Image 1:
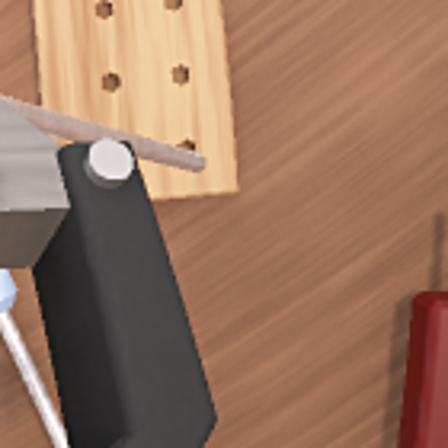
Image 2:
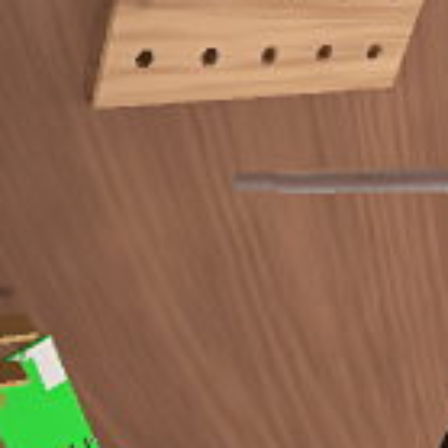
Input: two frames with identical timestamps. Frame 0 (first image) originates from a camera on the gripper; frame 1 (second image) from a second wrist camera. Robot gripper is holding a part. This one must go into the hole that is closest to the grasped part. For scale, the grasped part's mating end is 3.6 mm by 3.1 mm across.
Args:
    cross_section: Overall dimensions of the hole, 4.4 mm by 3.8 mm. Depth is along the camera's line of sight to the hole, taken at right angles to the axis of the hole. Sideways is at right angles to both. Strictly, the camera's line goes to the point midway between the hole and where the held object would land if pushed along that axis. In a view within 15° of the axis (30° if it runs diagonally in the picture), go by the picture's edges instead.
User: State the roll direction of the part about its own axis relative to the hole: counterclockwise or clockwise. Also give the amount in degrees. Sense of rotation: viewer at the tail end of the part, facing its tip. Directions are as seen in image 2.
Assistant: Unclear from this view: somewhere between 39 degrees clockwise and 5 degrees counterclockwise. I'd look again from closer, or from another side.
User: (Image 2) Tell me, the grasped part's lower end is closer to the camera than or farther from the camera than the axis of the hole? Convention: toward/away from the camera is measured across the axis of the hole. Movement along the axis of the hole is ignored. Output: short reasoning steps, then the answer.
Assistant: Tip at (239, 181), hole at (145, 60)
Gap along the axis ≈ 40.5 mm
Pushed straight in, it lands at (134, 60)
Its miss has a component of 7.4 px closer to the camera
Scale that way ≈ 3.81 px/mm
Offset = 7.4 / 3.81 = 1.9 mm
=> Closer
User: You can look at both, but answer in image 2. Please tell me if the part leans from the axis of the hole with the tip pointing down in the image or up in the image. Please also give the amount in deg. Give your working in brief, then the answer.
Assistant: Tip at (239, 181)
30 mm back along its center line: (375, 180)
If it were straight, that would be at (343, 290)
The difference has a component of 99.6 px up in the image
At about 6.28 px/mm, that's 99.6 / 6.28 = 15.9 mm
Its tail end leans asin(15.9 / 30) = 32° that way, so its tip points down in the image
=> Down, 32 degrees
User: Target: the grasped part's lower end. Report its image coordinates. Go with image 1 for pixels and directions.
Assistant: (199, 163)
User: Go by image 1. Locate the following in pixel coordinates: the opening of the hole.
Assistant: (186, 150)
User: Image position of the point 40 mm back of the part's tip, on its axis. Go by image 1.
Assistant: (65, 126)
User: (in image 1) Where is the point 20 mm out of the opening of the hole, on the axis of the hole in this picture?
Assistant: (192, 149)
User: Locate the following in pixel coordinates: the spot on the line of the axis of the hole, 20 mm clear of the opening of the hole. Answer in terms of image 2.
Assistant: (193, 116)
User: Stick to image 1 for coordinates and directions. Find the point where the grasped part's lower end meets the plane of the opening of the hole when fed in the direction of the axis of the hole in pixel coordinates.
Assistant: (187, 162)
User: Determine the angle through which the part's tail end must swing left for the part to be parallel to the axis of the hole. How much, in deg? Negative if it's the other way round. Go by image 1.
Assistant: -33
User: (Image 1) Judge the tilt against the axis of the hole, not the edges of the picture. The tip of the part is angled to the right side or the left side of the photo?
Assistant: It is angled to the right side.
